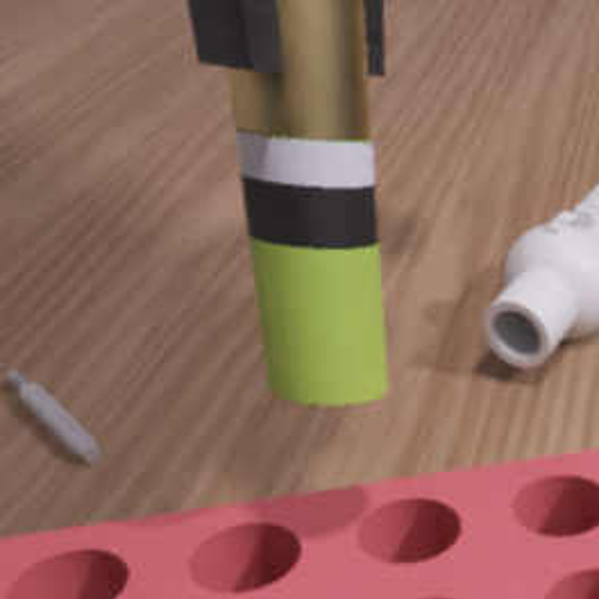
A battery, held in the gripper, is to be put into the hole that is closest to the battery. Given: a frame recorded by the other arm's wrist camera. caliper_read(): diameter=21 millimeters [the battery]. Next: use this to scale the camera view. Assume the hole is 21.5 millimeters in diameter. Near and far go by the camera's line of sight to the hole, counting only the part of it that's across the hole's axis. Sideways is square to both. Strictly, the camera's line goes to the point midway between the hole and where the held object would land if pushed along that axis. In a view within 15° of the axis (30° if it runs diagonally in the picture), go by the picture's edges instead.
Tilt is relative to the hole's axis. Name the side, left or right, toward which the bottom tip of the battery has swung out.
left
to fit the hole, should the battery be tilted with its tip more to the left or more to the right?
right
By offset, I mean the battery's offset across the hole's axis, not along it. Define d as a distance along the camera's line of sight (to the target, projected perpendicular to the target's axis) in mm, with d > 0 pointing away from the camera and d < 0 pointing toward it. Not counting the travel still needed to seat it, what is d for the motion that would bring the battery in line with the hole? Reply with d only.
-6.2
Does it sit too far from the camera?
Yes.
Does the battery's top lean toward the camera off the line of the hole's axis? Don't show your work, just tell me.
no
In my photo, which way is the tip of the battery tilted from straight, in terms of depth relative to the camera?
Toward the camera
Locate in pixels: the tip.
(329, 389)
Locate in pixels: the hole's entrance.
(409, 529)
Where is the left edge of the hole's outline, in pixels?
(357, 540)
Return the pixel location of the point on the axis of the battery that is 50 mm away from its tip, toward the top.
(299, 76)
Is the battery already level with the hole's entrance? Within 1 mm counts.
no
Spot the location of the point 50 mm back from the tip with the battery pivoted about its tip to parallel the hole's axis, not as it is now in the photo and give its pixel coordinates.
(244, 90)
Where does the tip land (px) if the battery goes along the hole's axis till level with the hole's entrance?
(366, 519)
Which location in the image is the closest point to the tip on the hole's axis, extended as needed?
(378, 399)
